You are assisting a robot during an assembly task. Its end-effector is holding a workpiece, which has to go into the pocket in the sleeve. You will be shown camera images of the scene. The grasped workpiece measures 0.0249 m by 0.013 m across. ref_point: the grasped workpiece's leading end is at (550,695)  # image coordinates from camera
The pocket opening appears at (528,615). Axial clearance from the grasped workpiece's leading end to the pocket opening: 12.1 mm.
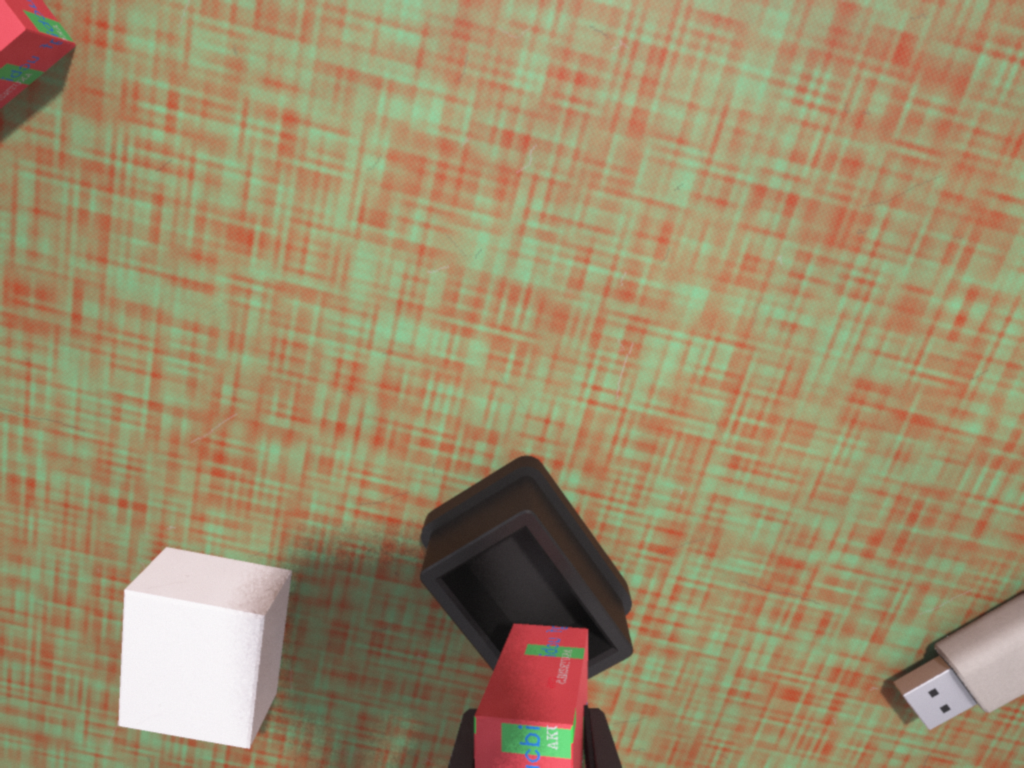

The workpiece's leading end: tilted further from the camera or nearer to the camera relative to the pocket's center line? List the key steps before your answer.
If it were straight, the workpiece would be seen about 41° from end-on
It's seen about 28° from end-on
Its tail end leans 41 - 28 = 13° nearer to the camera, so its leading end points further from the camera
=> Further
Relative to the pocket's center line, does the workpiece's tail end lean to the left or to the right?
Left
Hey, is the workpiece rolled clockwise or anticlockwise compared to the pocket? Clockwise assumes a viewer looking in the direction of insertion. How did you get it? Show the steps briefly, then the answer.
Across its leading end, its midline runs from (514,691) to (587,698)
Matched to the pocket, that would run from (519,711) to (581,678)
So it's rolled about 33° clockwise
=> Clockwise
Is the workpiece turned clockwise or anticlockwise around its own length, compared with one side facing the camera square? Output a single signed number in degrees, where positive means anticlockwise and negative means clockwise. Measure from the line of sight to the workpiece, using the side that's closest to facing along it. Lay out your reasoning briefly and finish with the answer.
Across its leading end, its midline runs from (514,691) to (587,698)
Square to the camera, that would run from (515,684) to (586,706)
So it's rolled about 12° anticlockwise
=> 12
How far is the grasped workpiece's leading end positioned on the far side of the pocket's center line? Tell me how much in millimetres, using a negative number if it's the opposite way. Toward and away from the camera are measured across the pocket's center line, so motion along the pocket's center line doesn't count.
7.7
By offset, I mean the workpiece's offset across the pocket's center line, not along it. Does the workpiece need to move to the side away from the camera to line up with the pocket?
No
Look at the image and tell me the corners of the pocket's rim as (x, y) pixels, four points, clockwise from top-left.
(440,580), (524,530), (613,650), (531,694)
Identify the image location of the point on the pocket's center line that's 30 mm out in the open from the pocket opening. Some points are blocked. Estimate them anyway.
(529,739)
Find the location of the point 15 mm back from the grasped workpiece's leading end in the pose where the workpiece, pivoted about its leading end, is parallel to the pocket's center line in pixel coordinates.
(554,764)
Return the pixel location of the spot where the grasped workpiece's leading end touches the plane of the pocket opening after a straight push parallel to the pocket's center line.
(548,649)
